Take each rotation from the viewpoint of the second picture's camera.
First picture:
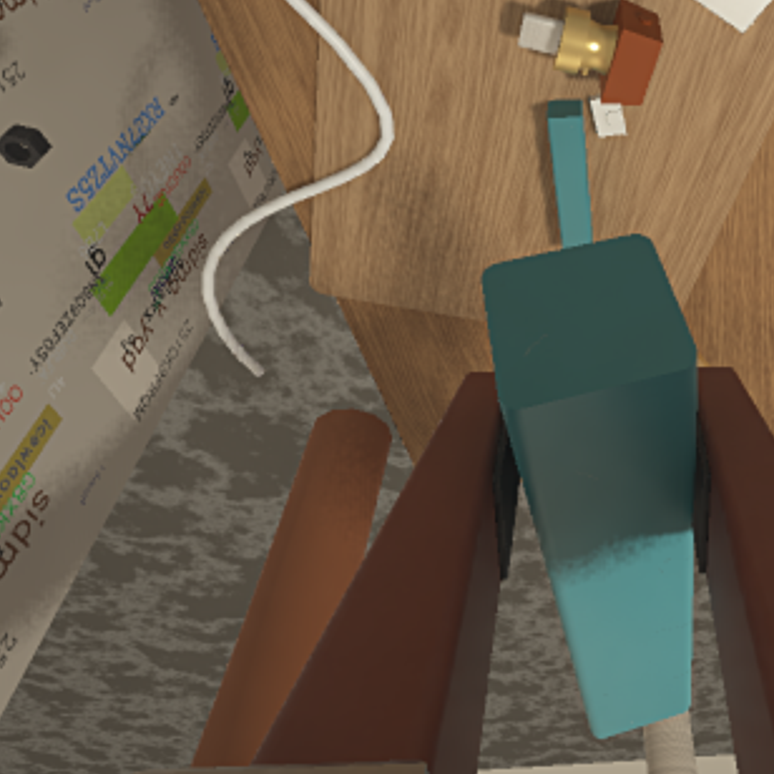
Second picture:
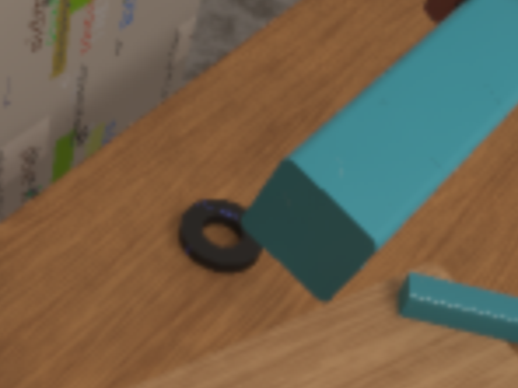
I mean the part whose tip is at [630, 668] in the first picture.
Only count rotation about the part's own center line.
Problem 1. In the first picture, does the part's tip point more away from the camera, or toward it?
Away

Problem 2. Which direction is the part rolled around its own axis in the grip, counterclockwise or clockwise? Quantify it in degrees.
Clockwise, 12°

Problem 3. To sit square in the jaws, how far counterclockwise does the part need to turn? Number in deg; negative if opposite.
12
